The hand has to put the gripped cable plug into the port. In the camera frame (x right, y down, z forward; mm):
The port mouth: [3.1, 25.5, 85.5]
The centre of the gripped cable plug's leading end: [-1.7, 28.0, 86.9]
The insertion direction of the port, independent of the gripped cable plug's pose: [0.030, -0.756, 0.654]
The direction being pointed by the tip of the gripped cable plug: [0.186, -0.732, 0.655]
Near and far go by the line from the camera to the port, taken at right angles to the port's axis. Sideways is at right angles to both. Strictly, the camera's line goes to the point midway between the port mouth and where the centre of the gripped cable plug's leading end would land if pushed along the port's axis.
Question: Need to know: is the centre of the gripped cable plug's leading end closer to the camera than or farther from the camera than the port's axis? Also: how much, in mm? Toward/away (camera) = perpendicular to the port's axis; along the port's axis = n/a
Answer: 2.7 mm farther
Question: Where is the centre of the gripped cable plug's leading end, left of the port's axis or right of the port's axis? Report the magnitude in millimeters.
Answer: 4.8 mm left
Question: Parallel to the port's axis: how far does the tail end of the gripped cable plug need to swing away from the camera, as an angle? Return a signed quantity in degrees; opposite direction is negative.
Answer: 1
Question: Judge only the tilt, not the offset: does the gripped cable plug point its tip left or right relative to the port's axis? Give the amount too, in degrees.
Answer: 9° right
